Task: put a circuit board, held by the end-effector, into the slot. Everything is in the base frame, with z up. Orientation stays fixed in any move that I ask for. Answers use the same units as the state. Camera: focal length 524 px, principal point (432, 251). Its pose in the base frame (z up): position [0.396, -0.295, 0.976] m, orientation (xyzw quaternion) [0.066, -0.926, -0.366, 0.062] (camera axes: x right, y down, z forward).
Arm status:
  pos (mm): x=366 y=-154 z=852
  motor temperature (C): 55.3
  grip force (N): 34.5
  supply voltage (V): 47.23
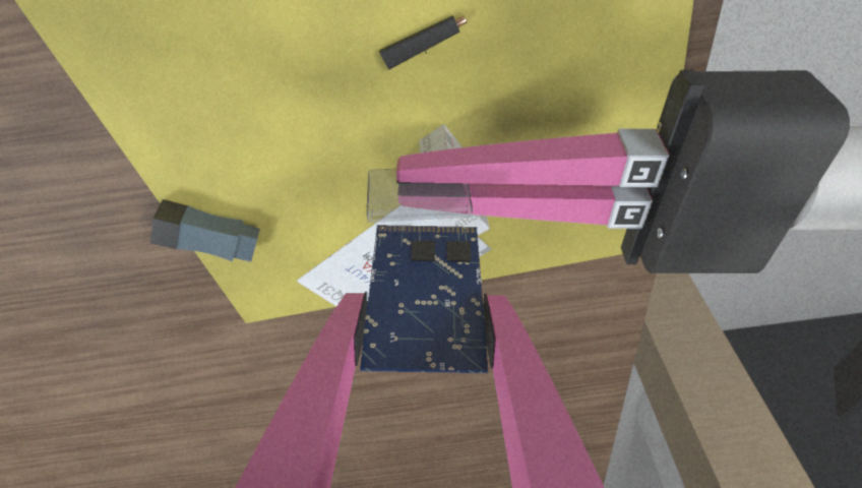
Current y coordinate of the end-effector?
-154
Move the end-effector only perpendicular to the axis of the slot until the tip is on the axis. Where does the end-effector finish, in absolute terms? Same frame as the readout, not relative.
x=368 y=-149 z=852
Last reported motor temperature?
55.3 C
